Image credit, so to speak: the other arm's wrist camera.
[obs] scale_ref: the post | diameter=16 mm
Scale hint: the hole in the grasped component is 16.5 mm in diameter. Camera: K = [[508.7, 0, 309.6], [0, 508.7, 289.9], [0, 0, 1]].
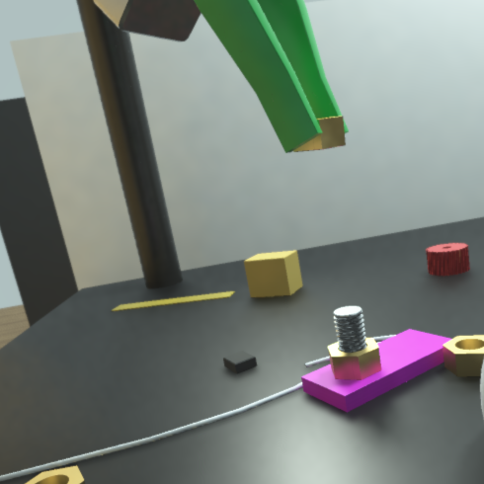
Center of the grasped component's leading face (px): (317, 148)
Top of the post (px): (347, 310)
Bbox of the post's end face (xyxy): [334, 306, 360, 314]
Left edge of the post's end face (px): (334, 312)
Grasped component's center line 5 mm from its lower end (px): (316, 137)
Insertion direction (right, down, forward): [0.15, 0.96, 0.24]
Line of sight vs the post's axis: 73°
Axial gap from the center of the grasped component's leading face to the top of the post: 85.1 mm
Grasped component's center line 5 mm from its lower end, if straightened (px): (316, 137)
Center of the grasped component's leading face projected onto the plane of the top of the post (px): (341, 310)
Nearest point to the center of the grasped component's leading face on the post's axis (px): (323, 146)
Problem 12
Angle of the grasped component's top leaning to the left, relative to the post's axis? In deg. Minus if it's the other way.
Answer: -2
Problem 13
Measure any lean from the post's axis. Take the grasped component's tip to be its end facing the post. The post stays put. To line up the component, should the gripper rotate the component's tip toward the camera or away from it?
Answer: Rotate the tip 5° toward the camera.
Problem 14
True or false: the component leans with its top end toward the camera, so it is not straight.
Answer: True
